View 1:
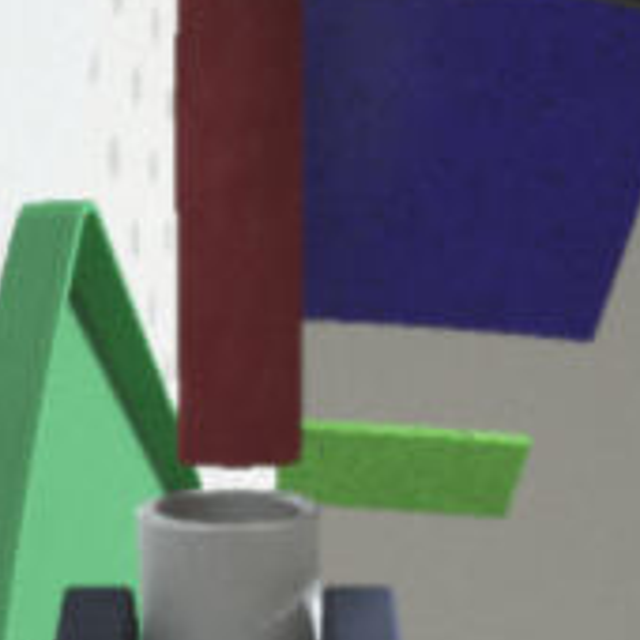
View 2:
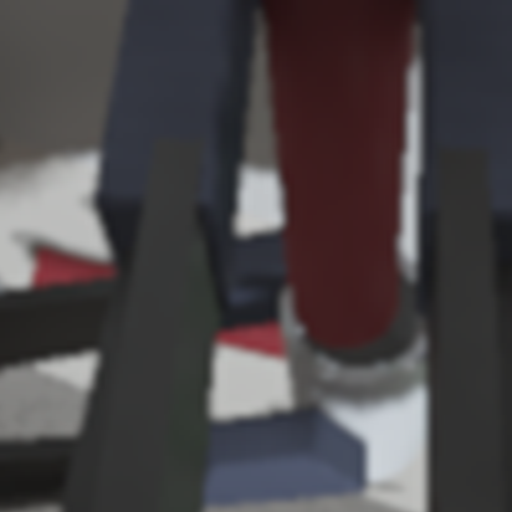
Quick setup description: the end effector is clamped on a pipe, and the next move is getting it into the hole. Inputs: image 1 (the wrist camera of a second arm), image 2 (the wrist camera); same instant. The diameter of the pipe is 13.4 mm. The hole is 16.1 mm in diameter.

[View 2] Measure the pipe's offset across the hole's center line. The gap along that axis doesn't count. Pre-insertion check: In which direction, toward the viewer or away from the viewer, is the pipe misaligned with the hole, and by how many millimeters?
Toward the viewer, 1.2 mm

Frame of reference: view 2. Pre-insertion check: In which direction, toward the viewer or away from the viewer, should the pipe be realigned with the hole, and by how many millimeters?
Away from the viewer, 1.2 mm

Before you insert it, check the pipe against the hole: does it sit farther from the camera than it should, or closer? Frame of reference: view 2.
Closer

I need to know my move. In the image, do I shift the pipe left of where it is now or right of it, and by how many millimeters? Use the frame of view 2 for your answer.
Right of it, 2.1 mm

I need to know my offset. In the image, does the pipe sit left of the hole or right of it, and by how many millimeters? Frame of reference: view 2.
Left of it, 2.1 mm
